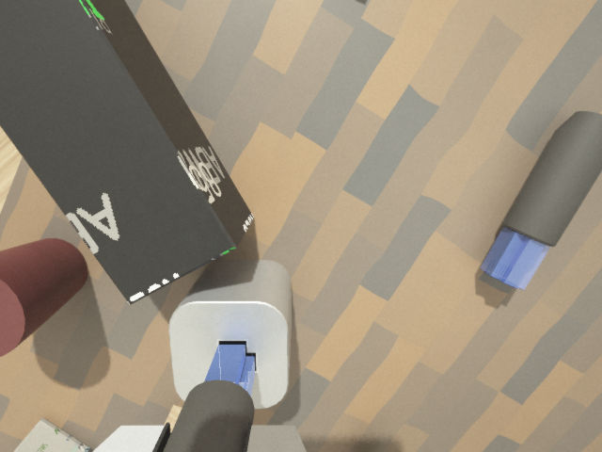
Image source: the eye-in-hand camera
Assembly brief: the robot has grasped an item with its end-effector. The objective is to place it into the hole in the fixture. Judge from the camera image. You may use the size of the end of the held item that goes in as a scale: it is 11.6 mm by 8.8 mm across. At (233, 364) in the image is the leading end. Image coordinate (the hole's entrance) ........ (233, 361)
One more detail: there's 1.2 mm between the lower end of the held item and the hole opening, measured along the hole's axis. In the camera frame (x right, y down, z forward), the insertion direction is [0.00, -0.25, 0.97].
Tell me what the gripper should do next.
It's lined up and straight, so slide it straight in.
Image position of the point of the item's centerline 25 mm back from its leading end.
(208, 447)
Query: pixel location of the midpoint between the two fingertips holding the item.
(210, 437)
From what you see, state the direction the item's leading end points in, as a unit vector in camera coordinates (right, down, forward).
[0.00, -0.25, 0.97]
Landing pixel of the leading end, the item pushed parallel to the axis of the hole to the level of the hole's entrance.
(233, 361)
